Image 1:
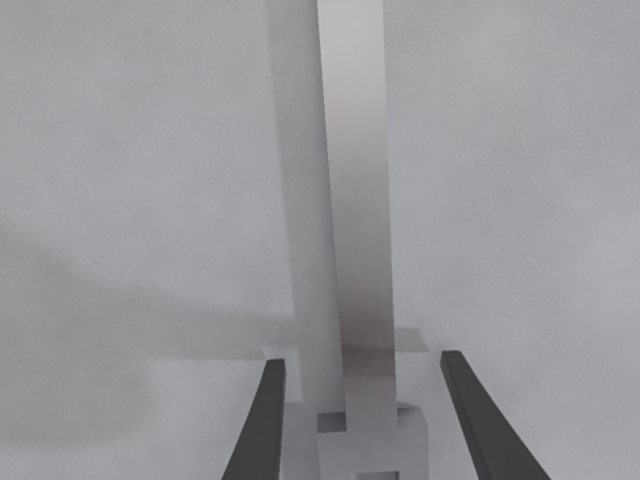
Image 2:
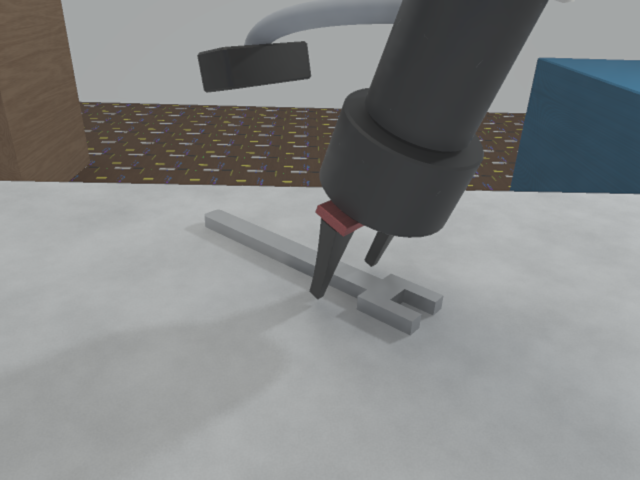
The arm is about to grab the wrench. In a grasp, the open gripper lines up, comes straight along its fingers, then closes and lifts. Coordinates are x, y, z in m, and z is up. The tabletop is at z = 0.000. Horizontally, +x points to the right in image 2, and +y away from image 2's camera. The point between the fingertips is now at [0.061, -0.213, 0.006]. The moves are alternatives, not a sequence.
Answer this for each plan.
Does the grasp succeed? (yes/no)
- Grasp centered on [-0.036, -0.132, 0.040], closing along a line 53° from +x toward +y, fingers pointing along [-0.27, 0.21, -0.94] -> no
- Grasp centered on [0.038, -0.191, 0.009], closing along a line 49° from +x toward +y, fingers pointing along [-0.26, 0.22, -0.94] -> yes
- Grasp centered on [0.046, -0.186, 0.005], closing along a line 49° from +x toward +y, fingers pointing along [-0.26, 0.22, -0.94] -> yes
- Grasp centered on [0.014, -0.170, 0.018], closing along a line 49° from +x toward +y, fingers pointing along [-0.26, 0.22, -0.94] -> no
